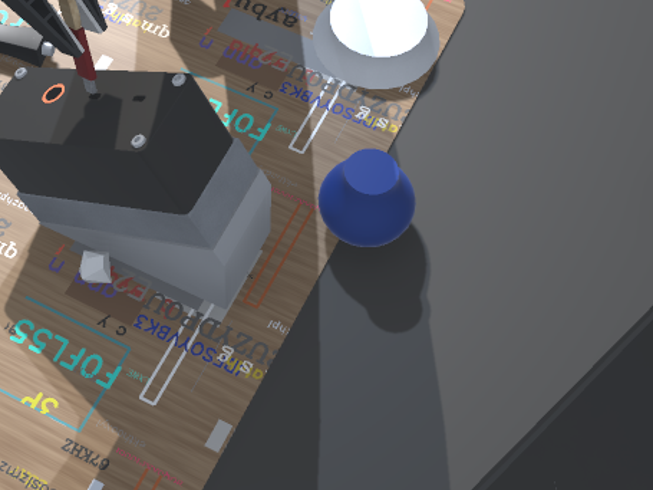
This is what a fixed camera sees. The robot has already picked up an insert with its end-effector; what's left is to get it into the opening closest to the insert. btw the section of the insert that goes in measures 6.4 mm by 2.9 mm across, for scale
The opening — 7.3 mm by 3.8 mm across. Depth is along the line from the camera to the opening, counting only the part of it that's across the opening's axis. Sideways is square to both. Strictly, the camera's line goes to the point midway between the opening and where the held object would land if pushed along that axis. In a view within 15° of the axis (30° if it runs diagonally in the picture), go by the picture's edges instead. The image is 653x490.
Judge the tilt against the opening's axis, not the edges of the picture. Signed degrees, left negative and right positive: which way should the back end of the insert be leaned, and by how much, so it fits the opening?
-18.2°

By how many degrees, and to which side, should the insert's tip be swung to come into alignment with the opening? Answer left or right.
18.2 degrees, right
